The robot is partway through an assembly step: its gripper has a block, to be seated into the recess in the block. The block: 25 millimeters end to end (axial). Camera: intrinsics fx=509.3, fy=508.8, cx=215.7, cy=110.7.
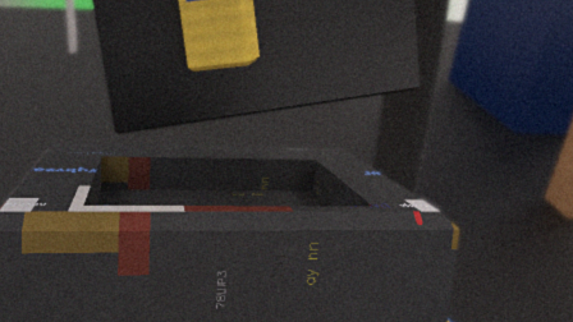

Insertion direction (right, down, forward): [-0.05, 0.99, 0.16]
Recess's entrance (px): (221, 178)
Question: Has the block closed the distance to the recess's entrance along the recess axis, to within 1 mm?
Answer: No
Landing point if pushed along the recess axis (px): (248, 186)
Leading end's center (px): (254, 98)
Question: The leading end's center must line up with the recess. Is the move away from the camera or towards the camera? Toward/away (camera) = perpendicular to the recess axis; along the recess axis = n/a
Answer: Away
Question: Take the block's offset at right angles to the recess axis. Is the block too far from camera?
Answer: No
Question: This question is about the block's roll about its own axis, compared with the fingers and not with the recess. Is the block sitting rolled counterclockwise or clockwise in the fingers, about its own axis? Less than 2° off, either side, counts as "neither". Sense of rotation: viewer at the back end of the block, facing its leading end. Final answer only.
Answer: Counterclockwise
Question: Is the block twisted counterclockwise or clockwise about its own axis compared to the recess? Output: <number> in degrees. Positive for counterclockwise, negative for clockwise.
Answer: -1.3
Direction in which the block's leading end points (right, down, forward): [0.13, 0.98, 0.18]
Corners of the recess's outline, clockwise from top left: (101, 156), (316, 159), (373, 206), (83, 205)
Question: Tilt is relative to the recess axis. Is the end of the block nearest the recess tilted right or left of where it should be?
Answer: right
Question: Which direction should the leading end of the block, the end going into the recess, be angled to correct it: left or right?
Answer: left
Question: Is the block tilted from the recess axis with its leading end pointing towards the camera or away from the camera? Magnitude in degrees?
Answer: 1.3° away
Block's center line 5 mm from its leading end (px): (250, 67)
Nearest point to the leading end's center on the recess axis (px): (225, 94)
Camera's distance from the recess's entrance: 8.9 cm
